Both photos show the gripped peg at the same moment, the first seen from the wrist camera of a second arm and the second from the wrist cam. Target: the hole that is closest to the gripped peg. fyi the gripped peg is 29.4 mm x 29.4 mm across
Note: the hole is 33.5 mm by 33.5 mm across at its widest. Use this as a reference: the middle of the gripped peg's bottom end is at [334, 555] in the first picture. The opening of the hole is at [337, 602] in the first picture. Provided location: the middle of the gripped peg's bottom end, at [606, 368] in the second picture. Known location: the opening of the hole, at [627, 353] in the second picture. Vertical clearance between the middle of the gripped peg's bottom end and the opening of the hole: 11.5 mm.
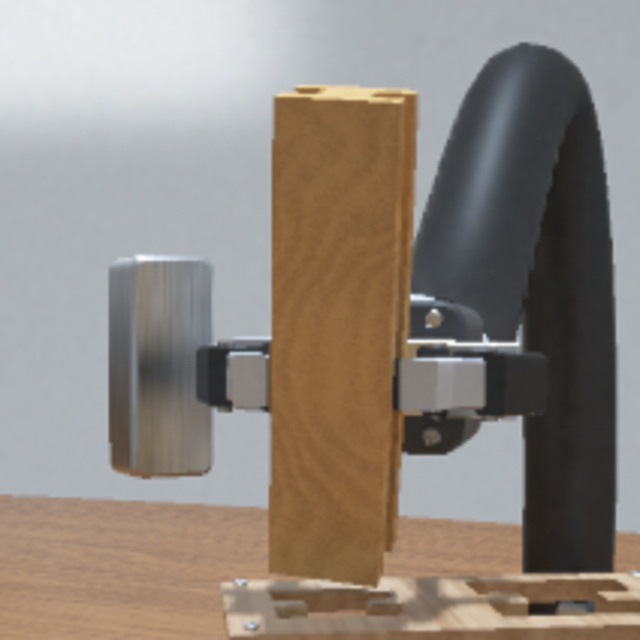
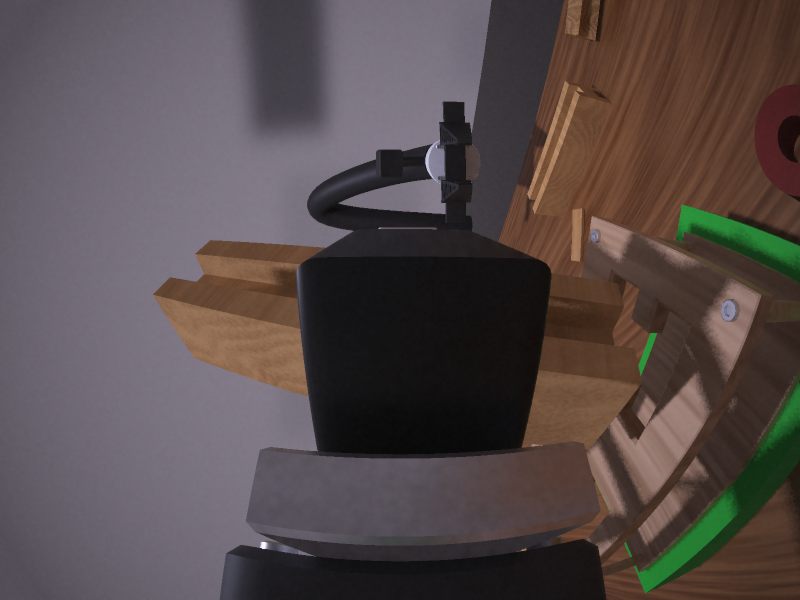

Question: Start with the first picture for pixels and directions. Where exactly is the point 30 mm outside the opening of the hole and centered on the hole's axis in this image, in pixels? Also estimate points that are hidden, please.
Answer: [337, 491]
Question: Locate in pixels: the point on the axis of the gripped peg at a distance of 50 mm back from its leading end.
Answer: [340, 382]
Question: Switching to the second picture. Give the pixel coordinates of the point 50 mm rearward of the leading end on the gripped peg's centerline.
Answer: [407, 339]
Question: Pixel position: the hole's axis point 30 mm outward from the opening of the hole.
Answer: [530, 357]
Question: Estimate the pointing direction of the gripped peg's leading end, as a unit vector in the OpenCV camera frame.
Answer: [0.95, 0.13, -0.27]
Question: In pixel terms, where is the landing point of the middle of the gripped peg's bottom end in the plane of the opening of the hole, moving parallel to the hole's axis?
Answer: [640, 366]
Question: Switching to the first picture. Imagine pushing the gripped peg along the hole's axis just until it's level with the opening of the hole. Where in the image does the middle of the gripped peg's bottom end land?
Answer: [334, 597]
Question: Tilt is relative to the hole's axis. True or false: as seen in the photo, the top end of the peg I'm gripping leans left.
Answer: False
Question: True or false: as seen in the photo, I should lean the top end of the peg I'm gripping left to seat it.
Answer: True
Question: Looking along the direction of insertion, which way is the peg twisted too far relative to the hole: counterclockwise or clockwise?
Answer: clockwise
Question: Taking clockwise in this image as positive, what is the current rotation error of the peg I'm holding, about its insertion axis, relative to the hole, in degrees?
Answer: +19°
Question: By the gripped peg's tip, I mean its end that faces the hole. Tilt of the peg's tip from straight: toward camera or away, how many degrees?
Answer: Away, 17°
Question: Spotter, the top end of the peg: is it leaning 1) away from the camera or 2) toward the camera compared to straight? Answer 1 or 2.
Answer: 2
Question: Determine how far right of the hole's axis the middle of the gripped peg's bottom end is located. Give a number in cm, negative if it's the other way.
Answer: -0.09
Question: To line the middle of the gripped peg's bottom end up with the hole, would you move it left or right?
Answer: right
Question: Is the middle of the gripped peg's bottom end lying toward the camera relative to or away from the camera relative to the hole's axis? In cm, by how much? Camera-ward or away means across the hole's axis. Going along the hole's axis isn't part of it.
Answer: away, 0.65 cm
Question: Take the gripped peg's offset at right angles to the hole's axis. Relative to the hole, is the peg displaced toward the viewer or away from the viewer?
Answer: Away from the viewer
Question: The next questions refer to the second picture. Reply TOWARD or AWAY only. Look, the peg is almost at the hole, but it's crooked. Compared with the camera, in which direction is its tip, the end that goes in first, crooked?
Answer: TOWARD
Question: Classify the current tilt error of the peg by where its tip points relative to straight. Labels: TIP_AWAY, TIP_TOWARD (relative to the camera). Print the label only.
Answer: TIP_TOWARD
